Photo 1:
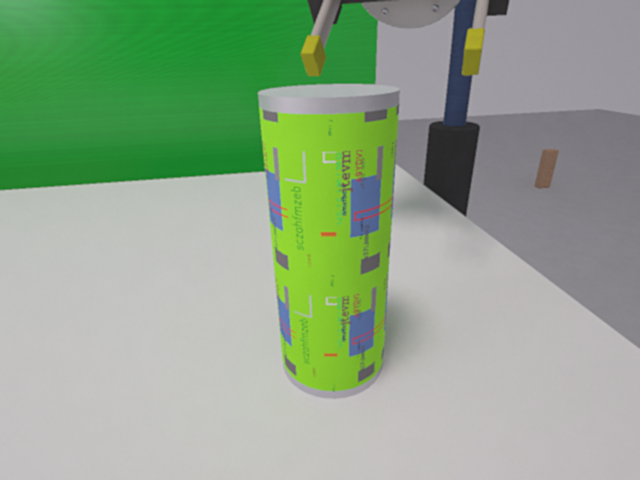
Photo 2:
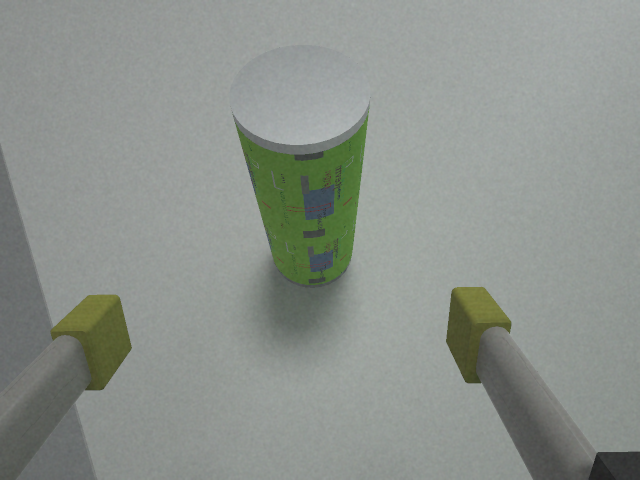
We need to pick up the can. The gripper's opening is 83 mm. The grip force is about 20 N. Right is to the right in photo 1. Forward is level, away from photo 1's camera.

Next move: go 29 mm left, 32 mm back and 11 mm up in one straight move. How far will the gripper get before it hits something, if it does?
All the way
